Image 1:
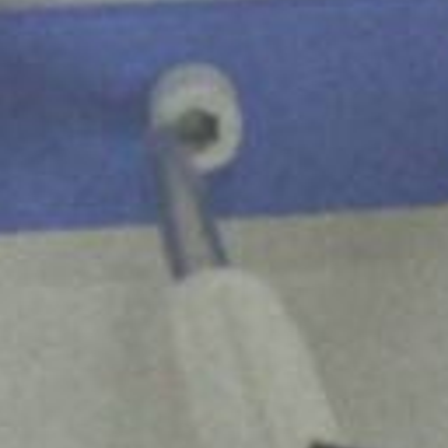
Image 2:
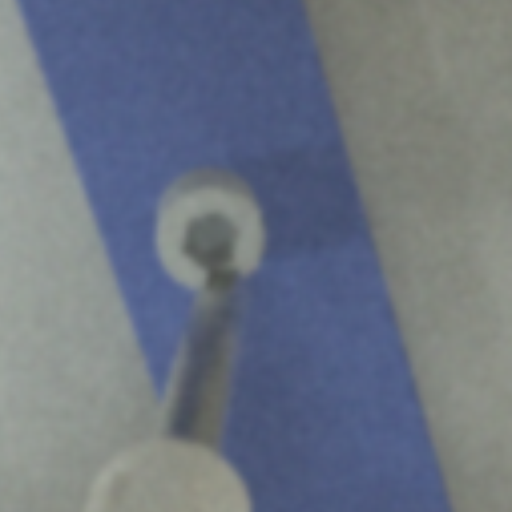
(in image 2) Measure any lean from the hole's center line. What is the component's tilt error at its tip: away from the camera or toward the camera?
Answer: The tip is off by 2° away from the camera.

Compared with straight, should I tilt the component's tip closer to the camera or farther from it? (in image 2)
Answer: Closer to the camera.

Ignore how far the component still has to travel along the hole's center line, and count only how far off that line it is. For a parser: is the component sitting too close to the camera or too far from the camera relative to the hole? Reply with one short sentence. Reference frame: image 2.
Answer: It is too far from the camera.

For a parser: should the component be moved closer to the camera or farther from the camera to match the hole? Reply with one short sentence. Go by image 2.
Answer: It should be moved closer to the camera.

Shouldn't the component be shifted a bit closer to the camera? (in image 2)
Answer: Yes

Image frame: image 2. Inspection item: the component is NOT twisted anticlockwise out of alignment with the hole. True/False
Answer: True

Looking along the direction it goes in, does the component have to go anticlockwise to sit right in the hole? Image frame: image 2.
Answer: Yes

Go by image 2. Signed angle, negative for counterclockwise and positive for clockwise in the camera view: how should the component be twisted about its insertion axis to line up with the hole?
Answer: -18°

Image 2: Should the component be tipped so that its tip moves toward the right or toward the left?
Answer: Its tip should move toward the left.
